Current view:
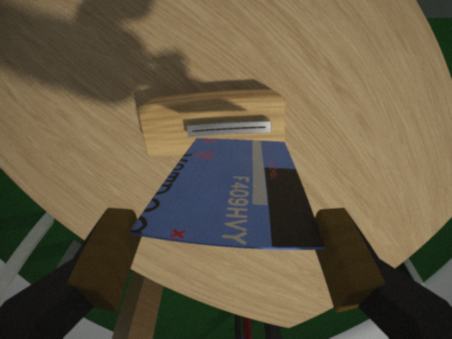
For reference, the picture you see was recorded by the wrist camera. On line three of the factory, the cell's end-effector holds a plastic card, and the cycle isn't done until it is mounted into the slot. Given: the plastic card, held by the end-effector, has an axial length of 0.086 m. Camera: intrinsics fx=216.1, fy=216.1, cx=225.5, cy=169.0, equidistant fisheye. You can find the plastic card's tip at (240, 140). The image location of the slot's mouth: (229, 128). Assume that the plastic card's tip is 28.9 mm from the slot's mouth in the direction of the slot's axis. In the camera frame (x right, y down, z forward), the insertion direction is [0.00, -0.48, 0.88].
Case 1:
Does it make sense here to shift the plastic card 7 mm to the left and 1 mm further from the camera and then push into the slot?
No. Tilt the plastic card's tail end 5.8 deg to the right and 3.2 deg further from the camera, pivoting on its tip. Roll it 3.5 deg anticlockwise, as seen from its tail end. Then make that move, and push it straight in.
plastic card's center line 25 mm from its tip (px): (237, 155)
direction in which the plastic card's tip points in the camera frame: [0.11, -0.44, 0.89]
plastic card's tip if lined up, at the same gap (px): (229, 143)
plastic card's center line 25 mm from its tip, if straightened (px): (243, 157)
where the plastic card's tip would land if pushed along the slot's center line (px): (237, 126)
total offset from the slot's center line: 7 mm
